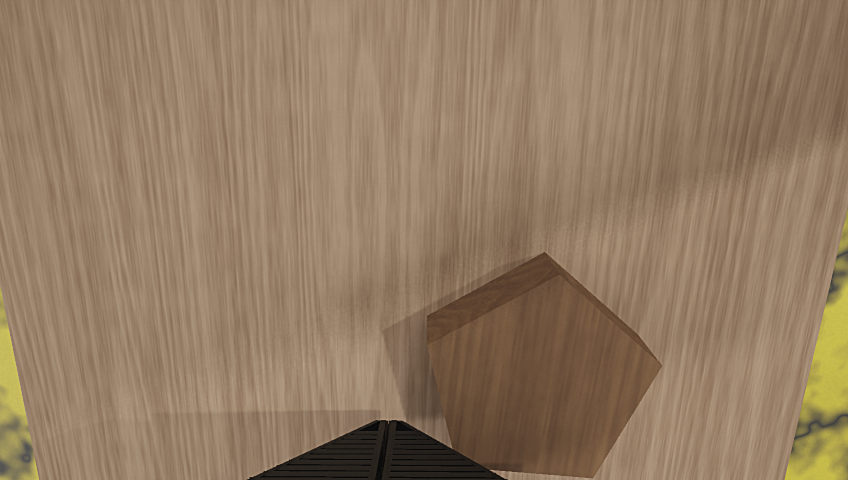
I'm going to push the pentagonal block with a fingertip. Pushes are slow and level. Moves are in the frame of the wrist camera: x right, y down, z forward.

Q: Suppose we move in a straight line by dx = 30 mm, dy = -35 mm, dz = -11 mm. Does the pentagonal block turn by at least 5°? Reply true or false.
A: true

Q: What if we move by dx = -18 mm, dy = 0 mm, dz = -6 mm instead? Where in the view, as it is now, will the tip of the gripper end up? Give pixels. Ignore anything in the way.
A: [325, 445]

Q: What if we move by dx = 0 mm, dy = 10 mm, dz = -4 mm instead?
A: [388, 476]
